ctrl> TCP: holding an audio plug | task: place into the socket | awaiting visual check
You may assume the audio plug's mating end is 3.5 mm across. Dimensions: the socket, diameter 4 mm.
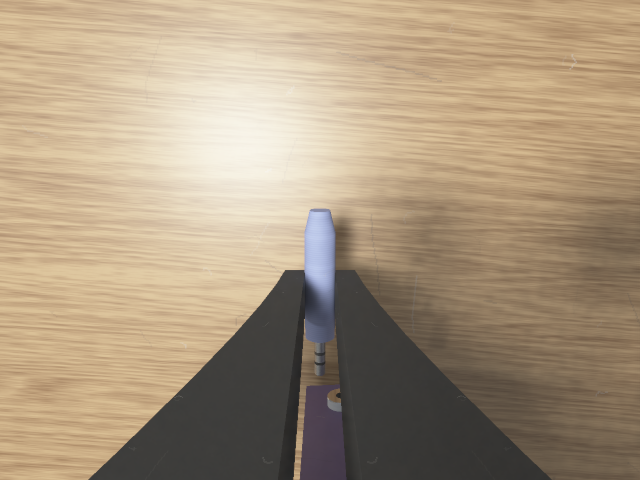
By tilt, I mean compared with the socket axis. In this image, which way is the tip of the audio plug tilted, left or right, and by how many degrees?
Left, 2 degrees
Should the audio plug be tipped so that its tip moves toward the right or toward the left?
Its tip should move toward the right.
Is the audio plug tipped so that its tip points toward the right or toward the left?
Its tip points toward the left.
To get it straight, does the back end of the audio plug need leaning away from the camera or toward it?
Away from the camera
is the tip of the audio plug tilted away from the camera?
yes
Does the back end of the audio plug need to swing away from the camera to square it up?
Yes
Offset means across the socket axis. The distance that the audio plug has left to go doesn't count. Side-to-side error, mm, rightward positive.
-6.9 mm
